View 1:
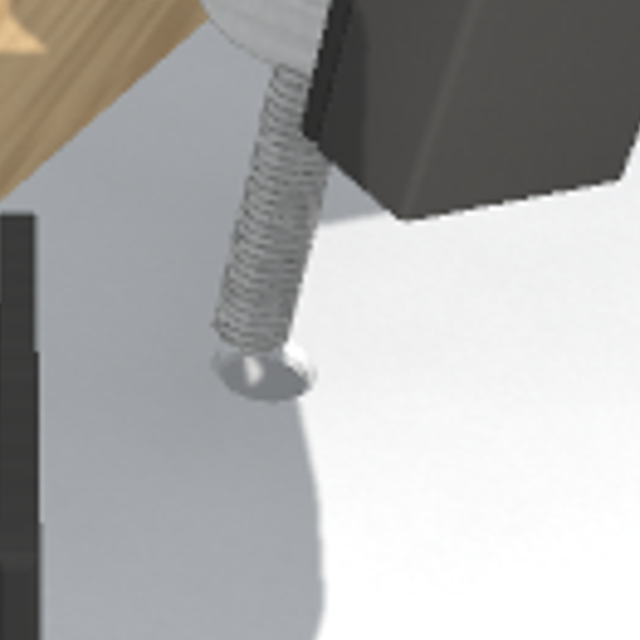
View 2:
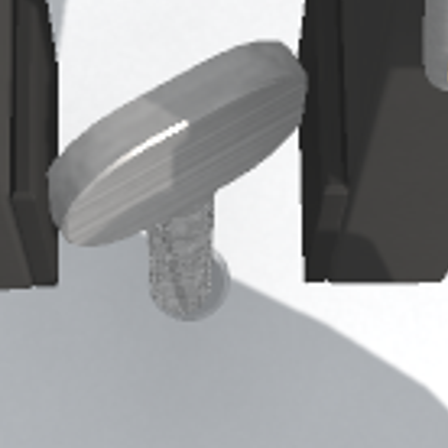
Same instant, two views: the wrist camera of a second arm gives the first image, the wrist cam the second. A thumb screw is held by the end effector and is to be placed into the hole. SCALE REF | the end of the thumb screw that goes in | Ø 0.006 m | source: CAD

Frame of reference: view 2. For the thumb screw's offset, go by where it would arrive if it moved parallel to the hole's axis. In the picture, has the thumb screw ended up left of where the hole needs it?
Yes
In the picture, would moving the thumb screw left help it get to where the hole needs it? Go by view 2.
No
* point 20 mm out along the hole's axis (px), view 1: (291, 151)
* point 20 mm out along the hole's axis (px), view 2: (186, 226)
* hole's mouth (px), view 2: (188, 280)
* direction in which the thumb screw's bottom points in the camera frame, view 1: [-0.15, 0.89, 0.42]
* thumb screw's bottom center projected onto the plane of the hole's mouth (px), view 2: (181, 292)
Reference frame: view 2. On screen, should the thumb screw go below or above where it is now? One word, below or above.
above
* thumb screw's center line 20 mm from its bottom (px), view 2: (179, 203)
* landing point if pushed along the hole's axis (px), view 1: (245, 366)
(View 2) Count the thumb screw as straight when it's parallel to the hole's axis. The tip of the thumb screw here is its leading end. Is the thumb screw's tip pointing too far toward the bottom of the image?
Yes
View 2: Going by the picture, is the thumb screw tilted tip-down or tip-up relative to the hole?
tip-down
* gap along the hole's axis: 3 mm
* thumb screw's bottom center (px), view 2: (180, 285)
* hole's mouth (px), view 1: (264, 368)
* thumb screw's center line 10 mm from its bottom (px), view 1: (276, 223)
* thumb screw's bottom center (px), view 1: (250, 333)
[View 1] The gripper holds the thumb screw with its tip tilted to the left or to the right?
The tip is tilted to the left.
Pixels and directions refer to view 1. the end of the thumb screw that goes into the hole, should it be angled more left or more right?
right
